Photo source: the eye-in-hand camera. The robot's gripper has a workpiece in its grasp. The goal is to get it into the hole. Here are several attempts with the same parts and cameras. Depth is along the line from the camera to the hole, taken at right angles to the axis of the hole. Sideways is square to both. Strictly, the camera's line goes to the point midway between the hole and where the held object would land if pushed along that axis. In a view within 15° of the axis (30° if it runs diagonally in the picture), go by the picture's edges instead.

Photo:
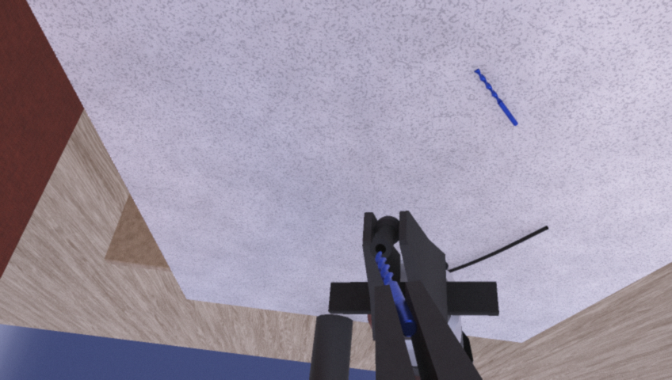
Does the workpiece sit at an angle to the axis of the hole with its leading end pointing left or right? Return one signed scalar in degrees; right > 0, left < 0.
-10
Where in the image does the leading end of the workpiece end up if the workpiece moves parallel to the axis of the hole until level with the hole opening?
(383, 247)
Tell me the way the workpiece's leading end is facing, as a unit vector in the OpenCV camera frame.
[-0.02, -0.08, 1.00]

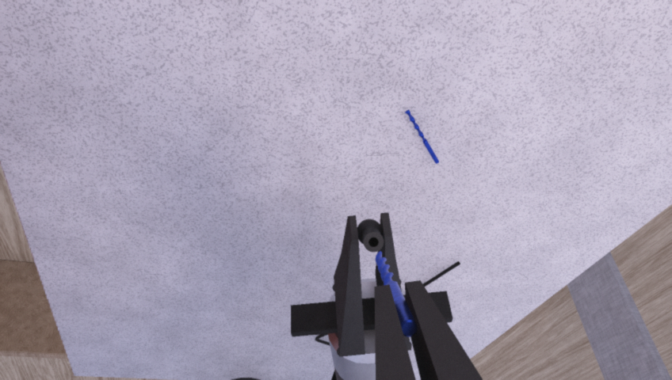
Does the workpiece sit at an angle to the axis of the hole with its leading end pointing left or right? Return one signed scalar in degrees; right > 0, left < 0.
0
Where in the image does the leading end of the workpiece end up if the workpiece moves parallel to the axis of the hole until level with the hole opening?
(373, 242)
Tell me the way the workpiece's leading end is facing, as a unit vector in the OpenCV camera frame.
[-0.02, -0.08, 1.00]

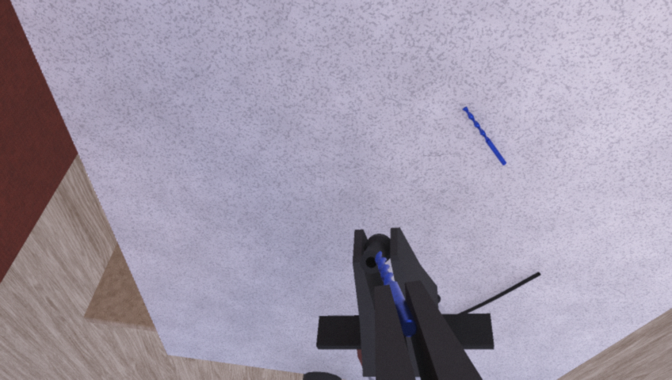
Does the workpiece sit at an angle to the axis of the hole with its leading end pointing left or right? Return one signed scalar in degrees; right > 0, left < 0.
-11
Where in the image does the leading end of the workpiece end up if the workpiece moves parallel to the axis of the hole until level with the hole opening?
(380, 254)
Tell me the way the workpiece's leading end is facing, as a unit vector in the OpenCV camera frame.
[-0.02, -0.08, 1.00]

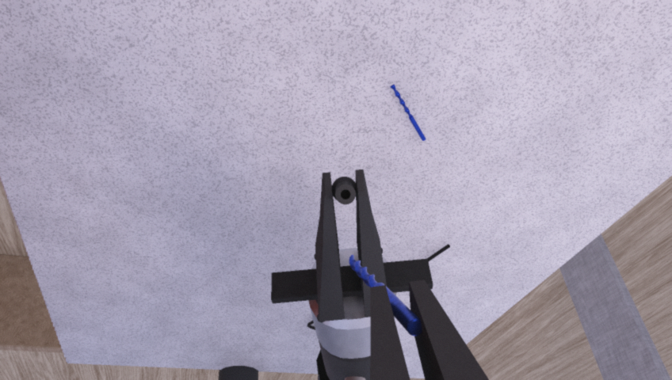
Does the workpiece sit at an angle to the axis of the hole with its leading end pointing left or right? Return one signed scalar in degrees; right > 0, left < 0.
-10
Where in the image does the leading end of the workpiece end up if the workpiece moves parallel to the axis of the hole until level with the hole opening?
(349, 243)
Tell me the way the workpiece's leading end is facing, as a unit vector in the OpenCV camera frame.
[-0.19, -0.06, 0.98]
